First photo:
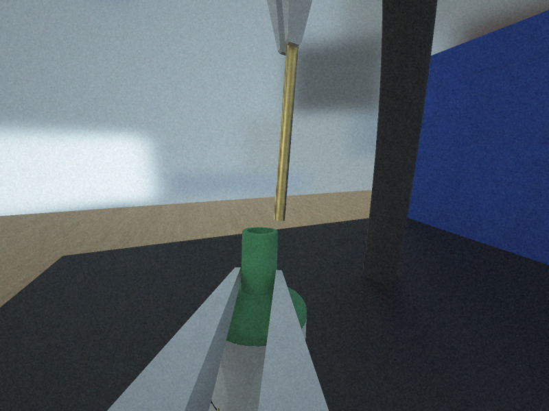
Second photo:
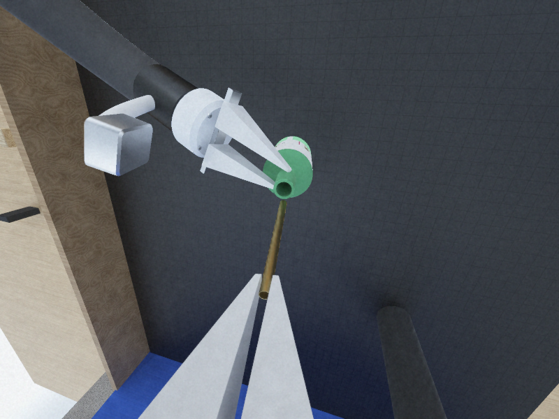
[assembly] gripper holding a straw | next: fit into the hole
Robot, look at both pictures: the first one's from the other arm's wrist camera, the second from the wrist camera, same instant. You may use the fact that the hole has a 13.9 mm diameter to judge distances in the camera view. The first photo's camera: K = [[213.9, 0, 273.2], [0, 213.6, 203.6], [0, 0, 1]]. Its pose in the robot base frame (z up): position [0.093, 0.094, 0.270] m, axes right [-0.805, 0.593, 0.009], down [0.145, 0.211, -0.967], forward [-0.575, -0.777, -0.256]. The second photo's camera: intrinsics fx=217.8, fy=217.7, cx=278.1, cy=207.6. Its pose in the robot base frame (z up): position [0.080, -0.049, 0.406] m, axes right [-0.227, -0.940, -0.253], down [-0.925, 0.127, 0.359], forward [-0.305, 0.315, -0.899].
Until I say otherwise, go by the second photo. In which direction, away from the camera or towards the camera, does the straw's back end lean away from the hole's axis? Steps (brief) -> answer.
Leading end at [283, 203]
50 mm back along its center line: [276, 237]
If it were straight, that would be at [276, 234]
The difference has a component of 2.6 px away from the camera
At about 1.22 px/mm, that's 2.6 / 1.22 = 2.1 mm
Its back end leans asin(2.1 / 50) = 2° that way, so its leading end points towards the camera
=> Away
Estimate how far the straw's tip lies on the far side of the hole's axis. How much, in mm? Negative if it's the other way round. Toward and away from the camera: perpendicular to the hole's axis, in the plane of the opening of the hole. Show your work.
The second photo: leading end at [283, 203], hole at [283, 189]
The first photo: leading end at [279, 219], hole at [260, 230]
Let g be the gap along the axis, d the offset away from the second photo's camera, and s the offset to the right in the second photo
s ≈ 2.2 mm
In the second photo it looks 11.7 mm out along the axis: 0.38 g + 0.92 d - 0.01 s = 11.7
In the first photo it looks 6.0 mm out along the axis: 0.98 g + 0.03 d + 0.21 s = 6.0
Solving: g = 5.3 mm, d = 10.5 mm
=> 10.5
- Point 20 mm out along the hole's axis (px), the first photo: [261, 192]
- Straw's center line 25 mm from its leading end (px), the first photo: [282, 173]
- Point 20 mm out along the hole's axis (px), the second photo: [281, 198]
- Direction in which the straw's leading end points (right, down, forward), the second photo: [0.11, -0.48, 0.87]
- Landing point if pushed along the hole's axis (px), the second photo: [283, 200]
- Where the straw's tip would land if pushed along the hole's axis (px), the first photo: [278, 229]
